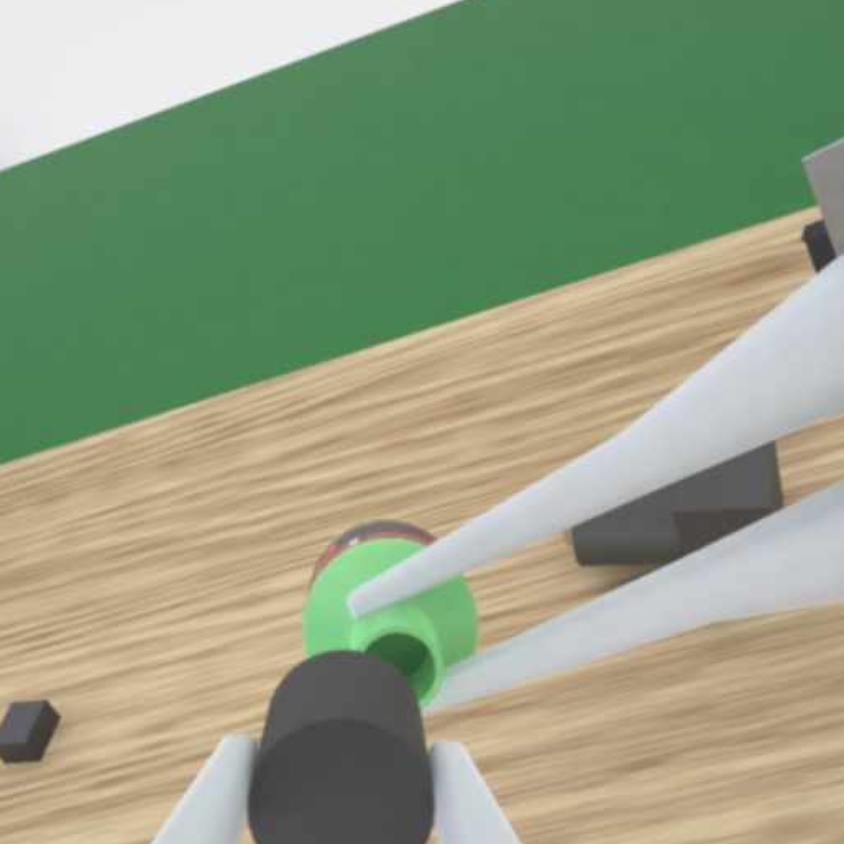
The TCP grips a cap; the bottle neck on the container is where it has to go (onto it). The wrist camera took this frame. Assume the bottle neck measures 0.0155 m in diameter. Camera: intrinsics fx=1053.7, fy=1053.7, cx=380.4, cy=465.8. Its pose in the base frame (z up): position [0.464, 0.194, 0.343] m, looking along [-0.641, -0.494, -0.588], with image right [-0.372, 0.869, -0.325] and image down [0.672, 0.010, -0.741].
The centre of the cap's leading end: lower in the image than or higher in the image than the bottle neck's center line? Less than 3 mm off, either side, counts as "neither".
neither

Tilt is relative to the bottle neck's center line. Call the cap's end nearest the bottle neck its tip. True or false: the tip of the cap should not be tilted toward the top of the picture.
True

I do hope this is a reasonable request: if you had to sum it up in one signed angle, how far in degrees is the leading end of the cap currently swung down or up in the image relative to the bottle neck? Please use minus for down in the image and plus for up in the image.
+3.9°

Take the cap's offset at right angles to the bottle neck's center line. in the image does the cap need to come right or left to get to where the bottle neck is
right

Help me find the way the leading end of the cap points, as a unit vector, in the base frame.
[-0.72, -0.51, -0.48]
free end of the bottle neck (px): (397, 670)
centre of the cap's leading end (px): (344, 723)
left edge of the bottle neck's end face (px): (350, 670)
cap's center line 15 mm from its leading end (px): (342, 769)
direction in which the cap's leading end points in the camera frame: [-0.02, -0.13, 0.99]

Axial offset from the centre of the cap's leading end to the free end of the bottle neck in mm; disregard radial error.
Unclear from nearly end-on: roughly 23 to 41 mm. A look from the side would settle it.
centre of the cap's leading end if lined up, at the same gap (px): (404, 719)
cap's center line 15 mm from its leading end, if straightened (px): (343, 761)
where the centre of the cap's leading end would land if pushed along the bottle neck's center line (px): (346, 673)
